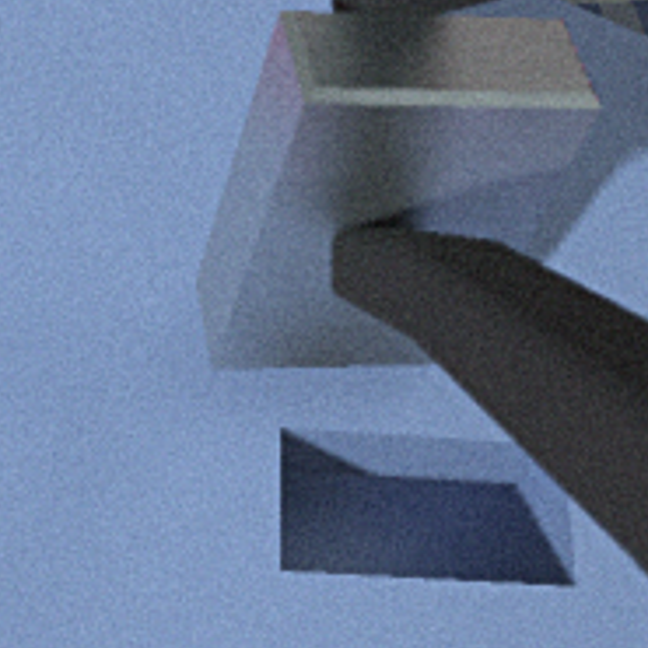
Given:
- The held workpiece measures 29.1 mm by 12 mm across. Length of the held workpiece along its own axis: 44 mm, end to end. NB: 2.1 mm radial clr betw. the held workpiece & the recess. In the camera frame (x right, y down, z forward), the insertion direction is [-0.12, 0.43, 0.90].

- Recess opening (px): [426, 506]
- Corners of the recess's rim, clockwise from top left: [280, 427], [564, 445], [576, 586], [280, 571]
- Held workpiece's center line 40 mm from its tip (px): [429, 83]
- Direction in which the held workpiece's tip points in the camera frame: [-0.17, 0.66, 0.73]
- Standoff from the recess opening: 4.9 mm
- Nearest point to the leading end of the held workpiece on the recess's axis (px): [438, 496]
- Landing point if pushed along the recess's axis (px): [317, 341]

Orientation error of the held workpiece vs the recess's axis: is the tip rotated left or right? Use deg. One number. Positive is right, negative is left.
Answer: -3.5

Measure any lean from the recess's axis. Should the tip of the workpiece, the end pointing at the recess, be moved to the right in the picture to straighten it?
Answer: Yes

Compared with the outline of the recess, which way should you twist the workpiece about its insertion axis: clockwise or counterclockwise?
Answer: Twist it clockwise.

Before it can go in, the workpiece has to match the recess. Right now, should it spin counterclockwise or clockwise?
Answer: clockwise

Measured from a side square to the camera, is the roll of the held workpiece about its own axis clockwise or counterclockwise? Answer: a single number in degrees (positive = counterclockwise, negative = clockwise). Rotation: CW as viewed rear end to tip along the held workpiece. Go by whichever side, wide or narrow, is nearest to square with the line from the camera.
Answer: 30.4

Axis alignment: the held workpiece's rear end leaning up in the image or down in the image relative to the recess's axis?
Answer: Up

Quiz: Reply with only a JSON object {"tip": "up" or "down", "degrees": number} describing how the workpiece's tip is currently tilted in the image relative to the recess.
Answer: {"tip": "down", "degrees": 16.4}

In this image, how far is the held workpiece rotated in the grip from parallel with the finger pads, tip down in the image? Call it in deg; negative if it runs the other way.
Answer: 41.5

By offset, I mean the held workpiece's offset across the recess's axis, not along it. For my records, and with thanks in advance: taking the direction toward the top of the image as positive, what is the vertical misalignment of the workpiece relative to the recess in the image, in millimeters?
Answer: +18.9 mm

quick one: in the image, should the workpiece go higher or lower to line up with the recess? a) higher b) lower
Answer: b
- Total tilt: 16.8 degrees
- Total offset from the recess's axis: 22.2 mm
